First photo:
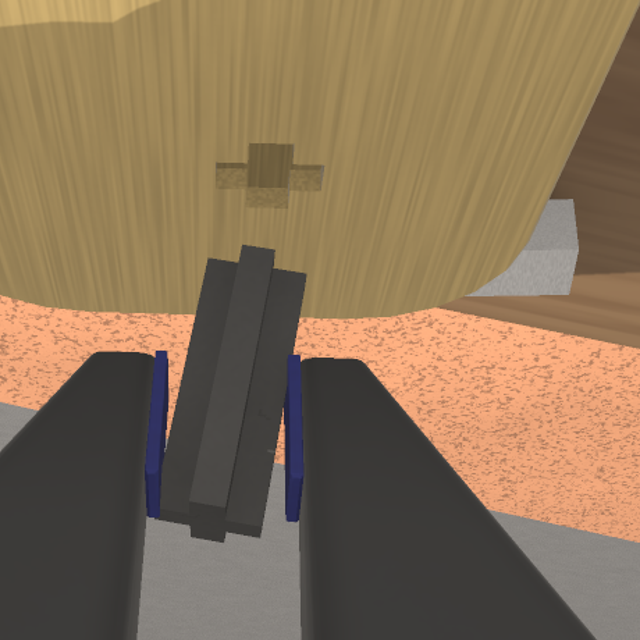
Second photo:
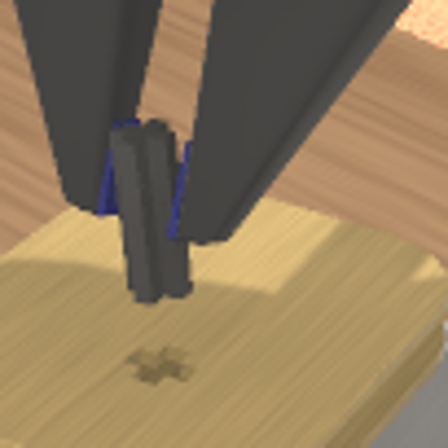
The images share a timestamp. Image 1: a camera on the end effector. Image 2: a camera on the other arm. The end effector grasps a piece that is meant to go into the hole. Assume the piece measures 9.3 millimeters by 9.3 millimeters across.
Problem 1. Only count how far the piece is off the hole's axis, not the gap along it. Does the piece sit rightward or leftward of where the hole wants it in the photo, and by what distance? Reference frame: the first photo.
Leftward, 1 mm
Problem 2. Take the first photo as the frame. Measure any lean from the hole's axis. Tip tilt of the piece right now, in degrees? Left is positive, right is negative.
-9°
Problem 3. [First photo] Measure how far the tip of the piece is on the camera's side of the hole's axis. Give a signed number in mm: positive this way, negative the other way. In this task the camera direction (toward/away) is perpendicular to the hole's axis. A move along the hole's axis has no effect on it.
+1
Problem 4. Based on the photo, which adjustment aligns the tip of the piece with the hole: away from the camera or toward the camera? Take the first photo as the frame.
Away
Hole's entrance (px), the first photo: (269, 177)
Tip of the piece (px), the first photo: (256, 274)
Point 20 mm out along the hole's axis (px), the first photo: (266, 357)
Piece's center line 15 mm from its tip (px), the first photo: (228, 417)
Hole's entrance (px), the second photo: (161, 364)
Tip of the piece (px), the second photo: (160, 290)
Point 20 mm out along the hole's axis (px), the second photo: (164, 246)
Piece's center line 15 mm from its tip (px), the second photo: (149, 196)
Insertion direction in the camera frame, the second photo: [-0.04, 0.90, 0.43]
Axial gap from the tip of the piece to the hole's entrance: 12 mm
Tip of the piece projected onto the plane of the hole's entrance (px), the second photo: (158, 359)
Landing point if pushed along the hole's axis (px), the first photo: (258, 170)
